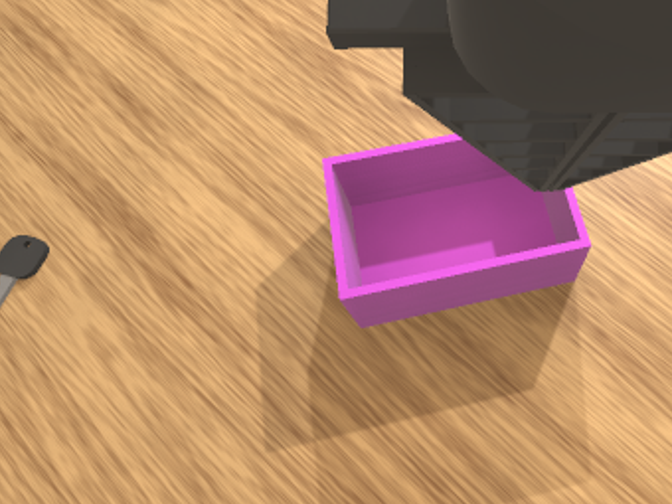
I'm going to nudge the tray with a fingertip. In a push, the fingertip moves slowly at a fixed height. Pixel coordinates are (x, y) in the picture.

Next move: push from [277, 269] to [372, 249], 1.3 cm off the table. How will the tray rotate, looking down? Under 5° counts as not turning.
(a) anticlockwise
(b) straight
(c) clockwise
b
